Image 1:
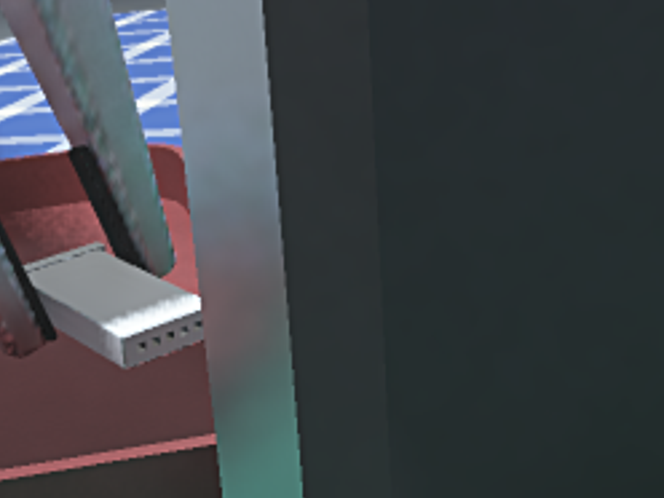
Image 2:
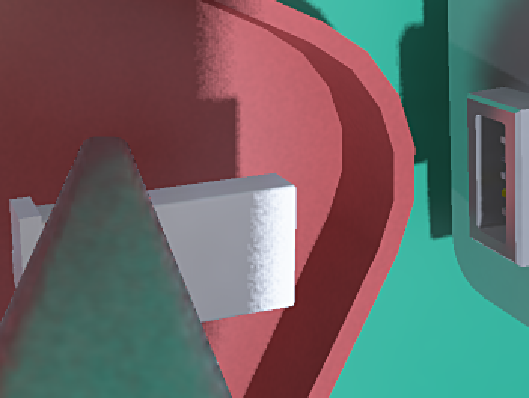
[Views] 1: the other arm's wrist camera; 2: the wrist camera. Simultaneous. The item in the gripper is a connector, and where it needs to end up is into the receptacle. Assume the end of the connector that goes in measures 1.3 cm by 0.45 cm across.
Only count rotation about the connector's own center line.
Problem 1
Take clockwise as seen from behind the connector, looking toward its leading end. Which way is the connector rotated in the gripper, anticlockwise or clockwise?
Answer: Anticlockwise

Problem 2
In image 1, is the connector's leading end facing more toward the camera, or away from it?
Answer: Toward

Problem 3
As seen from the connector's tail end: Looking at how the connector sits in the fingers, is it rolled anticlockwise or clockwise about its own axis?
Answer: Anticlockwise
